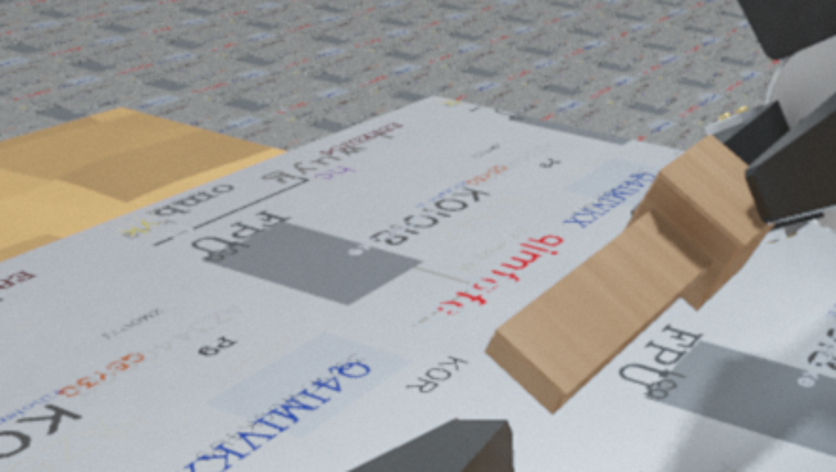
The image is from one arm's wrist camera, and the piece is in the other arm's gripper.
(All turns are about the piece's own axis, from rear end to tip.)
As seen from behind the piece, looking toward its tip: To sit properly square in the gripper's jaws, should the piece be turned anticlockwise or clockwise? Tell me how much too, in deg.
anticlockwise, 29 degrees
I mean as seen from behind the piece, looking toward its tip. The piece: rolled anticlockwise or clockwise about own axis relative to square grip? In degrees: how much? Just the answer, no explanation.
clockwise, 29 degrees
